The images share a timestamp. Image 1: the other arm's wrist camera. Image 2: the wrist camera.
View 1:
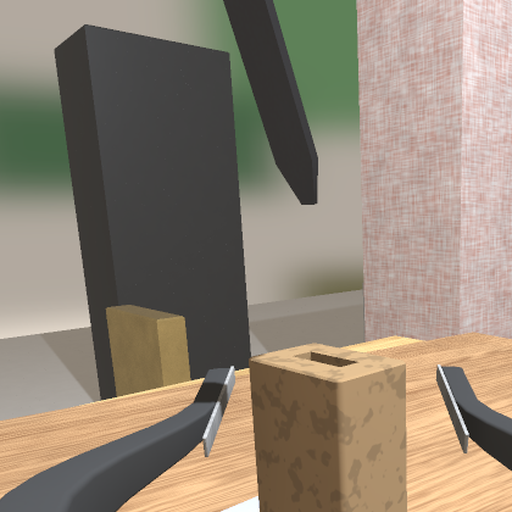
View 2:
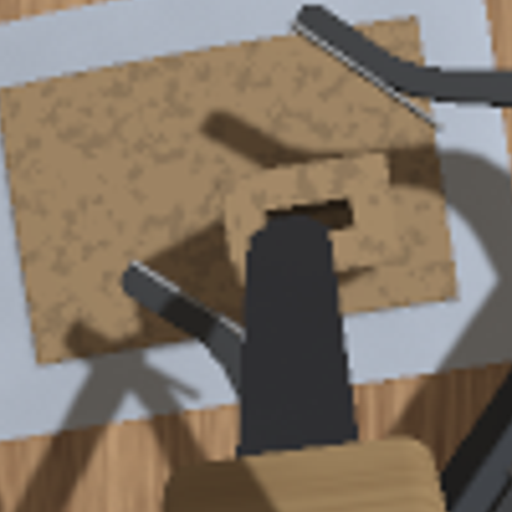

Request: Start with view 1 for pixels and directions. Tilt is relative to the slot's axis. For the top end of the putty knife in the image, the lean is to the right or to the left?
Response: left

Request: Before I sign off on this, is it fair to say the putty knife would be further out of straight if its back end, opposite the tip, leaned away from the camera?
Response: No

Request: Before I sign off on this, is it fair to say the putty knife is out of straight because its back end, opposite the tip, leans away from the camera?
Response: No

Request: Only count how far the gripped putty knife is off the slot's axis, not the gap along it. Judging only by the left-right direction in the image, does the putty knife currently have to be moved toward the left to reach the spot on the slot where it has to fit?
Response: No

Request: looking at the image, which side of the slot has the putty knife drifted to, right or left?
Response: left

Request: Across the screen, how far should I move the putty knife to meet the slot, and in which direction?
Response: 1.6 mm to the right
